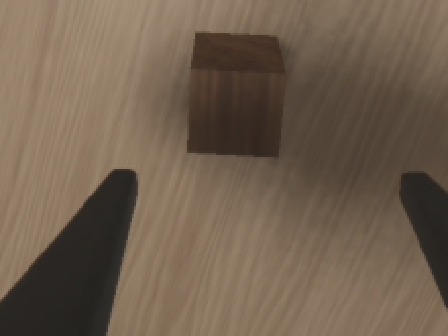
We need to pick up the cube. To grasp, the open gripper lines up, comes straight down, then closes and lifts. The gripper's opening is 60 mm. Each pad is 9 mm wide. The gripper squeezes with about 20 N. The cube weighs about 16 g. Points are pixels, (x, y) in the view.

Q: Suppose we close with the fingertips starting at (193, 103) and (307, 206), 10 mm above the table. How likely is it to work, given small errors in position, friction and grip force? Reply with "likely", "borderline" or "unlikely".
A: unlikely
